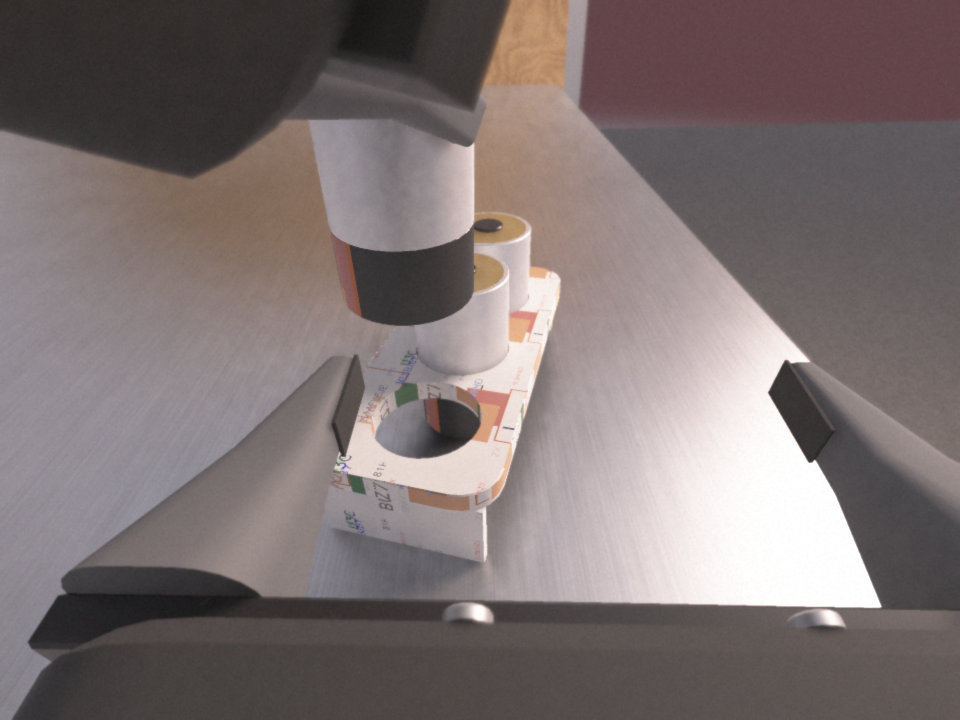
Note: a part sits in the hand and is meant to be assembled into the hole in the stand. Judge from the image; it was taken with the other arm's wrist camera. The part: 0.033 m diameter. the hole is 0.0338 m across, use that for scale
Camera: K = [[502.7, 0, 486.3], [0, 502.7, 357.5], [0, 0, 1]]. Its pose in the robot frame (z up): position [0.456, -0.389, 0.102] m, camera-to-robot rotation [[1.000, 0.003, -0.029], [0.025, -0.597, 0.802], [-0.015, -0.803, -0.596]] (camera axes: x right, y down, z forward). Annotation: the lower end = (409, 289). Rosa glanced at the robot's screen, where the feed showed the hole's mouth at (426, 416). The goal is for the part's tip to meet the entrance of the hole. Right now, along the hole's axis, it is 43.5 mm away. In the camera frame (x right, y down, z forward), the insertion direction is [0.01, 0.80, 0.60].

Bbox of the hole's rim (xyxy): [370, 382, 481, 458]
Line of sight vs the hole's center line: 47°
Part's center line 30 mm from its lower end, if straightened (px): (394, 168)
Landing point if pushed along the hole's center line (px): (424, 414)
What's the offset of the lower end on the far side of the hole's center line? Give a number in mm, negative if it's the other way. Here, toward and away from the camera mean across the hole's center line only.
1.1
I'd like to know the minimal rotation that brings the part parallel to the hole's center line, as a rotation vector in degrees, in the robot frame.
[-3, -2, 0]
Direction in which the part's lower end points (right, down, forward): [-0.01, 0.77, 0.63]
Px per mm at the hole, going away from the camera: 2.2
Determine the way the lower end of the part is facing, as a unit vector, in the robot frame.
[-0.03, 0.04, -1.00]
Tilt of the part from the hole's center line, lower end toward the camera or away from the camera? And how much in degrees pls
Away, 3°
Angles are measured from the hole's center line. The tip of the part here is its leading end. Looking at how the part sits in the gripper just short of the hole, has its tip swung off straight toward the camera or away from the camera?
Its tip has swung 3° away from the camera.
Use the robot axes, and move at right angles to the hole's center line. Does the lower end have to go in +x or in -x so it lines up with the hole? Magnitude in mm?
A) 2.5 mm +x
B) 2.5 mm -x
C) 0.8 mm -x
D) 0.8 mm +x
D
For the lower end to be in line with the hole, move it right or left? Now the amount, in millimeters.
Right, 0.6 mm
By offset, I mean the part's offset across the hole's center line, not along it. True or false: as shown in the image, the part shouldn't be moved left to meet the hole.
True
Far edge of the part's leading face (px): (406, 258)
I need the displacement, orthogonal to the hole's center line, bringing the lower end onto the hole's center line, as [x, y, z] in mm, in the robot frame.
[0.8, -1.0, 0.0]
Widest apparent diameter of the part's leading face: 130 px
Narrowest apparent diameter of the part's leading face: 68 px
